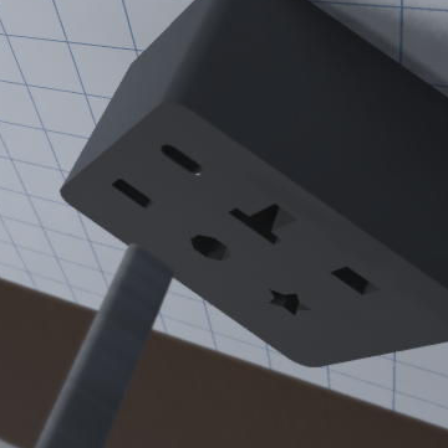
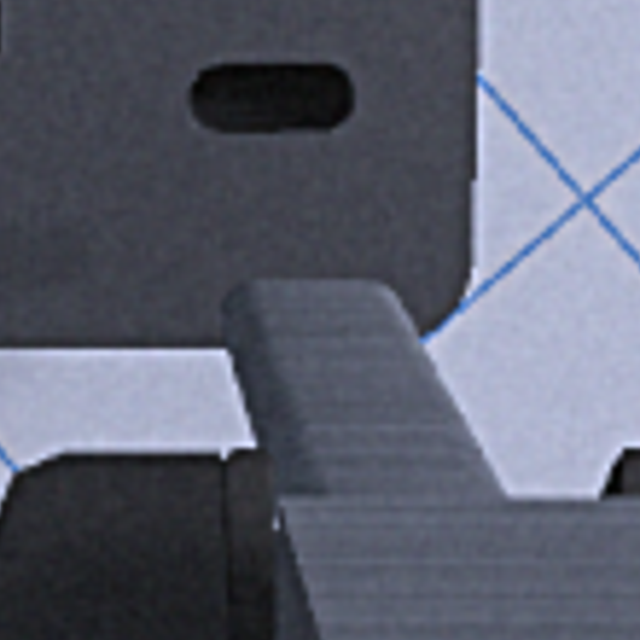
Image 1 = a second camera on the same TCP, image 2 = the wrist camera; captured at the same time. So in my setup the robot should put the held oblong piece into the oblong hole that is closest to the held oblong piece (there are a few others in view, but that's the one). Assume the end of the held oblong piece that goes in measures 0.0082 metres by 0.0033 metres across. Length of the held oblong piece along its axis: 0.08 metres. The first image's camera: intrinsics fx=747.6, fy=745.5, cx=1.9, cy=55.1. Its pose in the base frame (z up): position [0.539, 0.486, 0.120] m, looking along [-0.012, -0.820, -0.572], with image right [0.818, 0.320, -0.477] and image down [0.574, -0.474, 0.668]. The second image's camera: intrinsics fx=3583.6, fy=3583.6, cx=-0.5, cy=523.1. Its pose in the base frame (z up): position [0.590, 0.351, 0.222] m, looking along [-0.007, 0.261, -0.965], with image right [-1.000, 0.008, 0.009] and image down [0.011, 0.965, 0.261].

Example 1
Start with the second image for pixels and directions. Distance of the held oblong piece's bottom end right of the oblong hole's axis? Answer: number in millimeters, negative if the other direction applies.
0
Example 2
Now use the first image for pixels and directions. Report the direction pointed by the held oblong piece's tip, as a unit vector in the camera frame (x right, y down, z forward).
[0.47, -0.68, 0.57]
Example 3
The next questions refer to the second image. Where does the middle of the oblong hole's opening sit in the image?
[270, 98]
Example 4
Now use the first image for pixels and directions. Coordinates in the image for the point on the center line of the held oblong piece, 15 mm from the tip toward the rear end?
[113, 346]
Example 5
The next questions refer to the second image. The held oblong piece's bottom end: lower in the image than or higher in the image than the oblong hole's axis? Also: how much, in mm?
lower, 6 mm
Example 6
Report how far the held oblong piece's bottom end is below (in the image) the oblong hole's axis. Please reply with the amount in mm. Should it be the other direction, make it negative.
6
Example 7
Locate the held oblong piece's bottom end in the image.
[310, 315]
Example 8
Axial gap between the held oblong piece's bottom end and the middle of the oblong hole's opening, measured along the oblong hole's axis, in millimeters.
24 mm
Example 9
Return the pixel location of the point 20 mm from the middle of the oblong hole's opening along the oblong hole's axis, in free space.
[306, 163]
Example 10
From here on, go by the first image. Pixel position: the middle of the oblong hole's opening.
[181, 159]
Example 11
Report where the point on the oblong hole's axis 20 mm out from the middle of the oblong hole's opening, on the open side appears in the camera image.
[140, 250]
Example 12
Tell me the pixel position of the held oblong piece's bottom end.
[151, 259]
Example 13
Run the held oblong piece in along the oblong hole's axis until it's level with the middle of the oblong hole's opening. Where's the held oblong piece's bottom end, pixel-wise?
[201, 147]
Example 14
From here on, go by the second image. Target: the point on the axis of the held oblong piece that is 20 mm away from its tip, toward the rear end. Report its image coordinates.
[352, 415]
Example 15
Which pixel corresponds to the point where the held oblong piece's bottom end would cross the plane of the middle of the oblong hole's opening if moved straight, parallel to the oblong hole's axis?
[267, 221]
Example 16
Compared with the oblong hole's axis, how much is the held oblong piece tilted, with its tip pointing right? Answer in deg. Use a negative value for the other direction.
1
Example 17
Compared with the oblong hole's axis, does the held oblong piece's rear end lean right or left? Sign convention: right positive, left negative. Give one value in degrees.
-1
